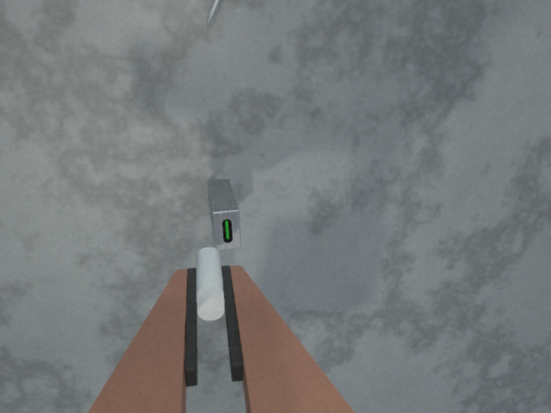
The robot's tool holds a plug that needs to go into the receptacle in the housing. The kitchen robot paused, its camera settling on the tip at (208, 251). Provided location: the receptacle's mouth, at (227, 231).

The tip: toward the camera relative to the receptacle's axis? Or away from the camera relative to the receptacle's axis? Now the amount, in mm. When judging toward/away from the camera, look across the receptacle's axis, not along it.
Away, 2 mm
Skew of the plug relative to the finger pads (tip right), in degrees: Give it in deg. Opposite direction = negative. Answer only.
0.0
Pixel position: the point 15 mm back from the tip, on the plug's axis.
(209, 276)
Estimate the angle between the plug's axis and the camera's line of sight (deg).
29.7°
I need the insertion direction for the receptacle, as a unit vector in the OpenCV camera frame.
[-0.19, -0.39, 0.90]
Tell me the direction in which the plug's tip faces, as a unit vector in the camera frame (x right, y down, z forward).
[-0.15, -0.41, 0.90]
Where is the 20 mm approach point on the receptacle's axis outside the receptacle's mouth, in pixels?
(234, 261)
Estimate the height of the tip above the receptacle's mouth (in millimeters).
7 mm
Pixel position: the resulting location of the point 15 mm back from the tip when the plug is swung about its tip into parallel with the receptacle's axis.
(211, 276)
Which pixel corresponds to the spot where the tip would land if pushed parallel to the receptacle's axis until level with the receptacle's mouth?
(206, 241)
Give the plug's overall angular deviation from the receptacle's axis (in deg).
2.3°
